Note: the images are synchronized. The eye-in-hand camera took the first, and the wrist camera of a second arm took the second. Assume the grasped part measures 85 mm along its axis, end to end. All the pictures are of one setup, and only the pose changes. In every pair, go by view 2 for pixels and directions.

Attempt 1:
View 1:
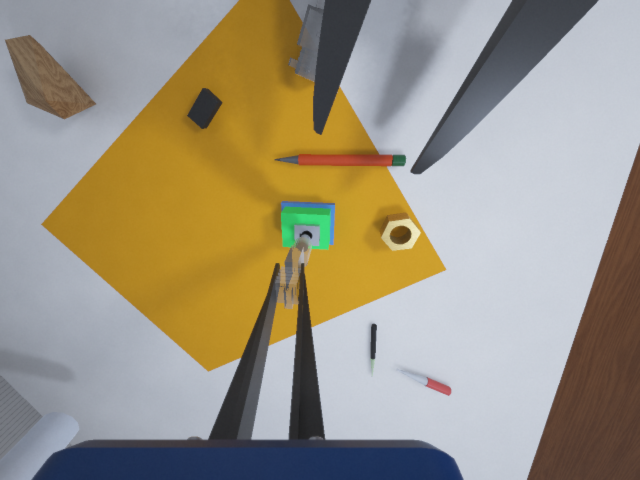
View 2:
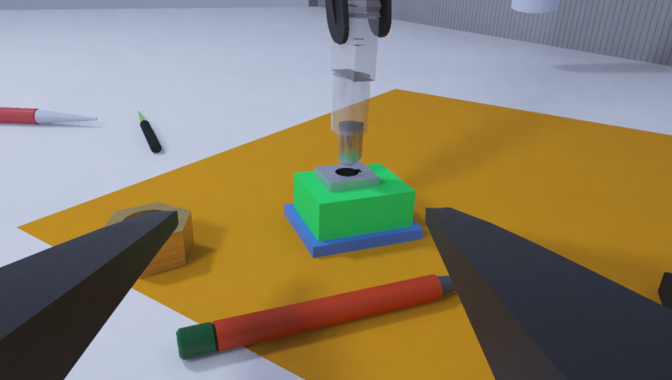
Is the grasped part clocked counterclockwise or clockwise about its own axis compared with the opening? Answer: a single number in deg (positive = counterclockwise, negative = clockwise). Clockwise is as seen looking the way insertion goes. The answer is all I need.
0
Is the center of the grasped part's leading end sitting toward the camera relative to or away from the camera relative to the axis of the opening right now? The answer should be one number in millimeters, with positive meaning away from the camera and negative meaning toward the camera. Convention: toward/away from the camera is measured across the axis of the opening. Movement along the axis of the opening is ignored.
0.0
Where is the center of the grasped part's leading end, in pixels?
(347, 163)
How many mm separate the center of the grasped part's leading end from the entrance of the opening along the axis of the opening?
4.3 mm

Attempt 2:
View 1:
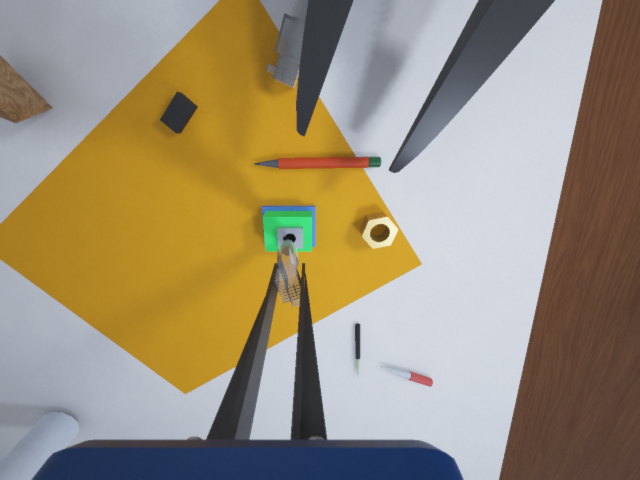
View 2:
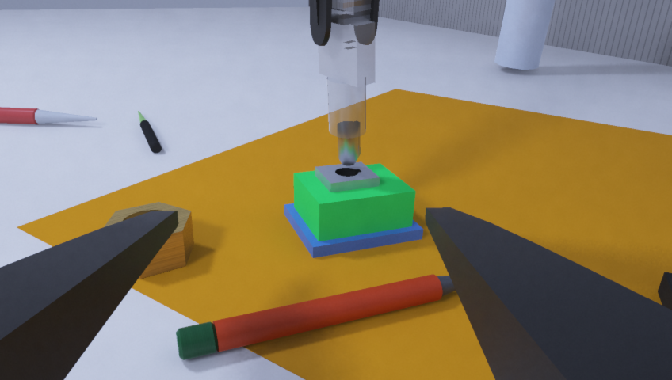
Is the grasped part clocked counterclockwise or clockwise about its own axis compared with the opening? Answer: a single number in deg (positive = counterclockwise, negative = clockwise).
16
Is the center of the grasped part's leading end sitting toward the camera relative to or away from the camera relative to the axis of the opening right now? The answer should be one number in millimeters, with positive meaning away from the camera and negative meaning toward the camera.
4.0
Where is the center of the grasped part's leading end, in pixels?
(348, 162)
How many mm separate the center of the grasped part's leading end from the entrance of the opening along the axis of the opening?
3.2 mm

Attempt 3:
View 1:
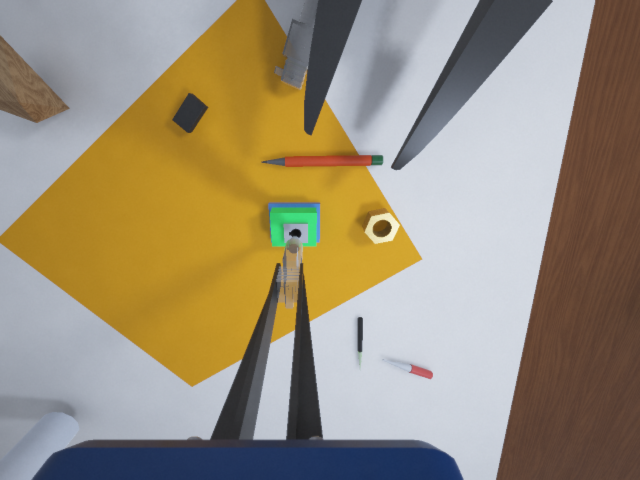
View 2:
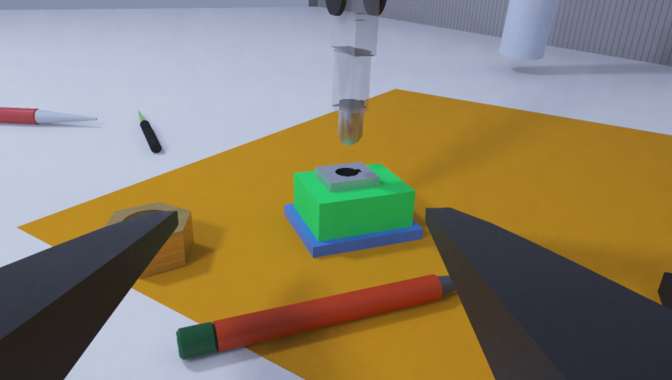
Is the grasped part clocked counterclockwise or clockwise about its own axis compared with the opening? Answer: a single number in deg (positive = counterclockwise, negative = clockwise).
0
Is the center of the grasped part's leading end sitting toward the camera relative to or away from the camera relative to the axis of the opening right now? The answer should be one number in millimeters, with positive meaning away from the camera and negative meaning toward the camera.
0.0
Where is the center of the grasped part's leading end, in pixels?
(348, 142)
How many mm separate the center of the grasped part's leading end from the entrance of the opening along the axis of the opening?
14.5 mm

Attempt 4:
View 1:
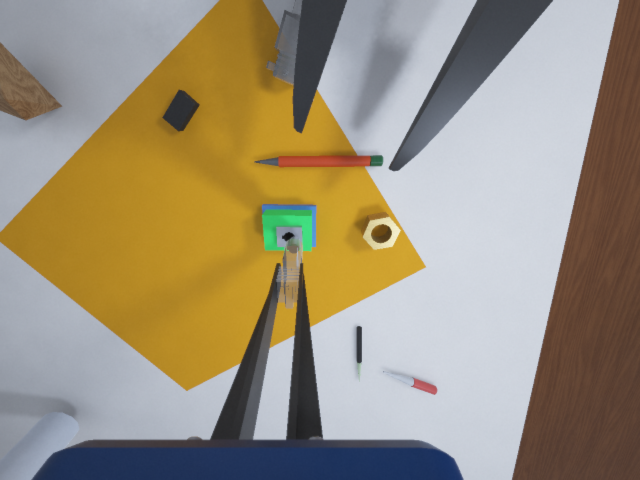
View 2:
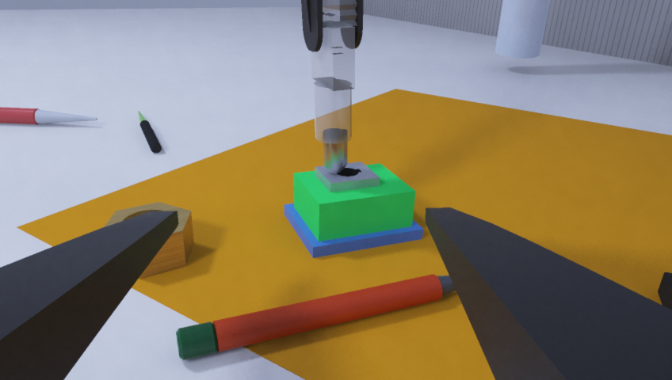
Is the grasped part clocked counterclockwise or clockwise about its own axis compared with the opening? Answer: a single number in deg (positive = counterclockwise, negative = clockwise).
0
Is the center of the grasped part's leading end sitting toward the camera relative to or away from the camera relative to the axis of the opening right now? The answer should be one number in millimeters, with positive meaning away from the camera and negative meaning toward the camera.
-0.4
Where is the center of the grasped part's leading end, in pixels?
(334, 170)
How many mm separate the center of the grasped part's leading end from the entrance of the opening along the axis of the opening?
0.5 mm

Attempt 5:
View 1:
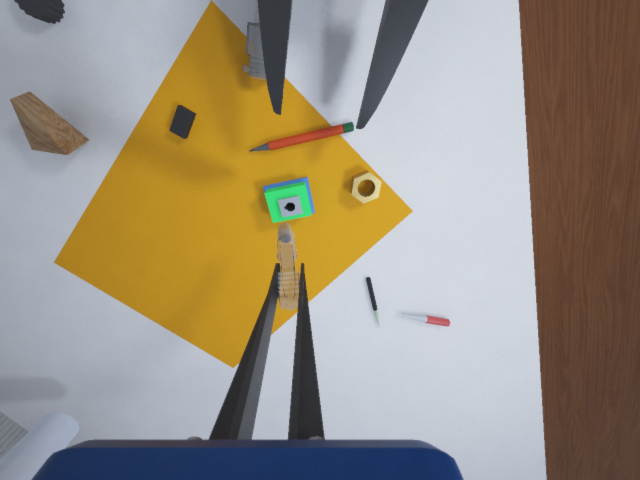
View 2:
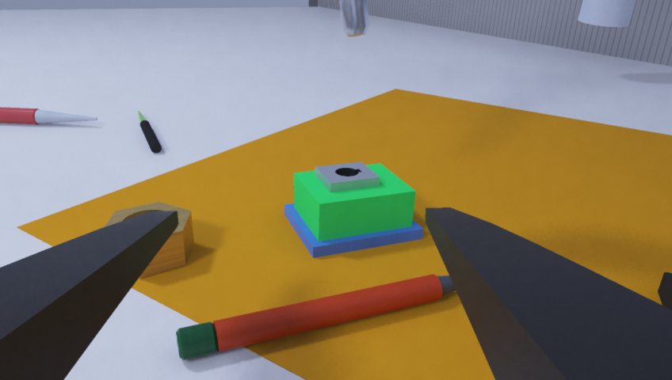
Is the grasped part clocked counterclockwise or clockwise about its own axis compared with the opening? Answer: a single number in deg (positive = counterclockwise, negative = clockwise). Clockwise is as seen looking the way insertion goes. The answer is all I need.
-12
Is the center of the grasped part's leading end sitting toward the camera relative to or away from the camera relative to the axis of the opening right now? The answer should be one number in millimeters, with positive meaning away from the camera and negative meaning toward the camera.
-1.9
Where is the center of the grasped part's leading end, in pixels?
(355, 35)
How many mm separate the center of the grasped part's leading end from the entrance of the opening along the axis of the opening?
62.6 mm

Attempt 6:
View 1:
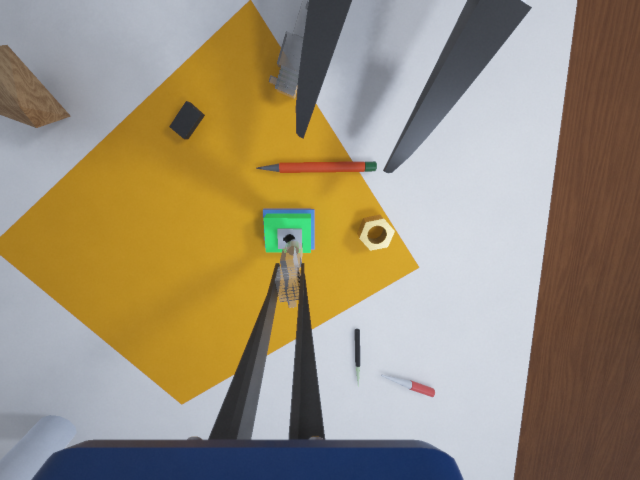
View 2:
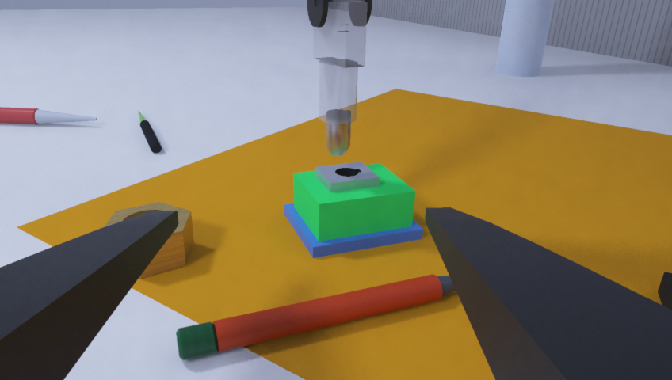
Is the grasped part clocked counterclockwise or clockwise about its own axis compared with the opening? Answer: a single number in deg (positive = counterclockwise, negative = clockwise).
9
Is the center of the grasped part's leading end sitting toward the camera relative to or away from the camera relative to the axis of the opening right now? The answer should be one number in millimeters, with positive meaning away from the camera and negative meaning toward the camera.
-2.1
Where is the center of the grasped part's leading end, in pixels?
(336, 153)
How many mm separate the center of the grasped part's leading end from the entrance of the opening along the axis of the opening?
9.9 mm
